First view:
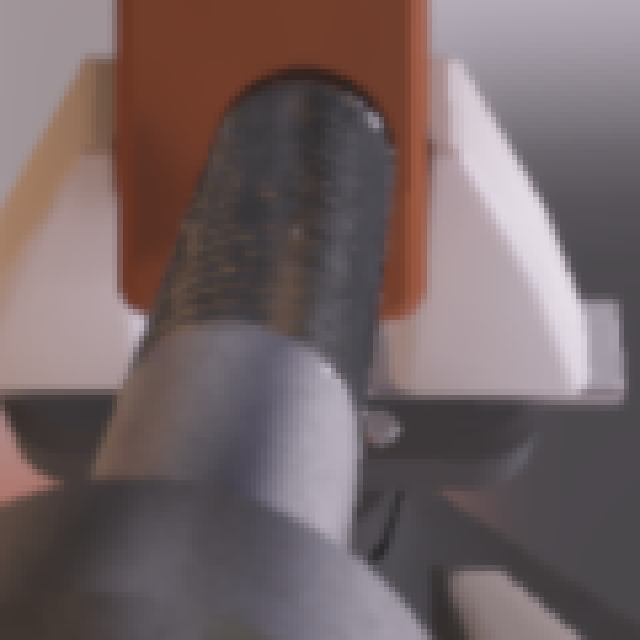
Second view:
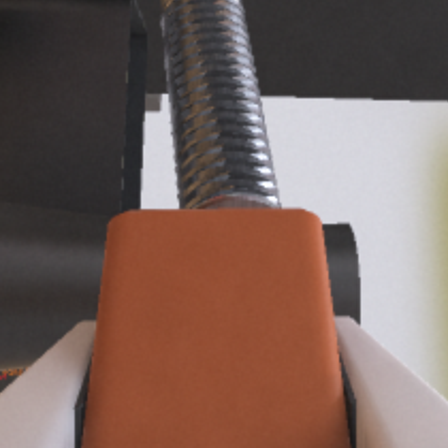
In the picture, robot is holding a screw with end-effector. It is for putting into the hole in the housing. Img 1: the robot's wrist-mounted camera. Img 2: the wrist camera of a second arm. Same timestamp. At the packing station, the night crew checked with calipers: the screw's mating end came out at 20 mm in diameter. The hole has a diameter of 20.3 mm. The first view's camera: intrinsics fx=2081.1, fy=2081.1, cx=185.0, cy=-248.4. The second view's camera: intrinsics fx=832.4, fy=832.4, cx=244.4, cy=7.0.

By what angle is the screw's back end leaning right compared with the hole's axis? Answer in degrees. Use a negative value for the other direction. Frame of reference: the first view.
-6
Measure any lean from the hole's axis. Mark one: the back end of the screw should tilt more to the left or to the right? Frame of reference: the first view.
right
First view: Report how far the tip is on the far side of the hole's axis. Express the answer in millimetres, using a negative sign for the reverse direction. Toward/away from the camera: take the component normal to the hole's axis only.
-2
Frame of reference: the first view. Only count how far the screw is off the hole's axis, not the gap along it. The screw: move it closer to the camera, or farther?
Farther
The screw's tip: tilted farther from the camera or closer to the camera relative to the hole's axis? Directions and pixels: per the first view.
closer
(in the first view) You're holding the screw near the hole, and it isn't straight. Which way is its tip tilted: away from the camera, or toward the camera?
toward
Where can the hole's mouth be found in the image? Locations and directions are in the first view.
[303, 156]
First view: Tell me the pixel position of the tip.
[302, 165]
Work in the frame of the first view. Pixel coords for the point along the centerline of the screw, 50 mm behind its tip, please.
[247, 394]
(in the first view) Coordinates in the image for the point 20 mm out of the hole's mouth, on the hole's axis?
[307, 210]
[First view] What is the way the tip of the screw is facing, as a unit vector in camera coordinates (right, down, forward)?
[0.15, -0.18, 0.97]
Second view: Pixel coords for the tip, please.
[232, 227]
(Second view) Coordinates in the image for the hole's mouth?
[236, 271]
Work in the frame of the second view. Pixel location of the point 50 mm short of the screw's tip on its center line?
[205, 37]
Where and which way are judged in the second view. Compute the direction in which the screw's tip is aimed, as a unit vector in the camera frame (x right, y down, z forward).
[0.13, 0.69, -0.71]
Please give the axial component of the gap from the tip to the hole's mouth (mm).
11 mm
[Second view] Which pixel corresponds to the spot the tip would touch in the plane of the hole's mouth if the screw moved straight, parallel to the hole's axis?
[233, 278]
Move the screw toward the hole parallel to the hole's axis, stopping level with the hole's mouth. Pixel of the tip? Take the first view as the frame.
[300, 138]
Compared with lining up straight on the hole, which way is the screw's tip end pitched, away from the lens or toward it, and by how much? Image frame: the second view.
Away from the lens, 6°
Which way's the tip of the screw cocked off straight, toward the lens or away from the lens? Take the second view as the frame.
Away
